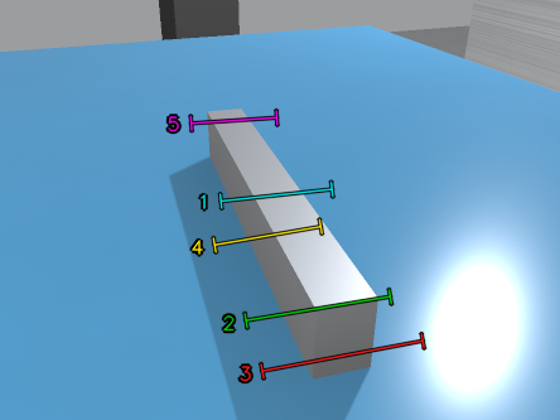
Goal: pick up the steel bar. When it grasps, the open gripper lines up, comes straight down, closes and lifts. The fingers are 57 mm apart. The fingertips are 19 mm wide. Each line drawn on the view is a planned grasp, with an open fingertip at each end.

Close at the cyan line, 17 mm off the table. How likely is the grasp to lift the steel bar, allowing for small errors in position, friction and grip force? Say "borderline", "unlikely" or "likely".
likely
